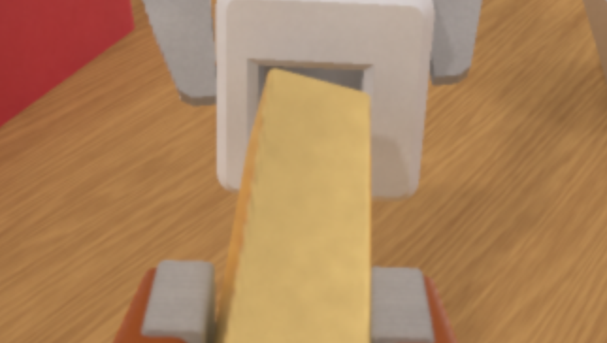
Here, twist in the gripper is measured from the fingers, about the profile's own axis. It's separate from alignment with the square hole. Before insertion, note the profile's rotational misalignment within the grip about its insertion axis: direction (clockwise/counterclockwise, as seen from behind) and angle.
Clockwise, 13°

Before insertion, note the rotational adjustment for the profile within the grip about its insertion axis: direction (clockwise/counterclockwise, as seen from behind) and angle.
Counterclockwise, 13°

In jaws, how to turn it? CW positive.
-13°

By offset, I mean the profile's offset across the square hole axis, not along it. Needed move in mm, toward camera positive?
-4 mm

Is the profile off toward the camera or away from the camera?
toward the camera

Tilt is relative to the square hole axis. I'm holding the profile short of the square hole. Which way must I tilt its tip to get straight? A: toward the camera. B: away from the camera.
B

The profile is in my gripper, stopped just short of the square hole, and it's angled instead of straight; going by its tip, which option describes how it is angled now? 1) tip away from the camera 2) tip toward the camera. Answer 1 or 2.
2

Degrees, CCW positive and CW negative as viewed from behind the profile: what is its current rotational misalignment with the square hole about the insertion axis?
-14°
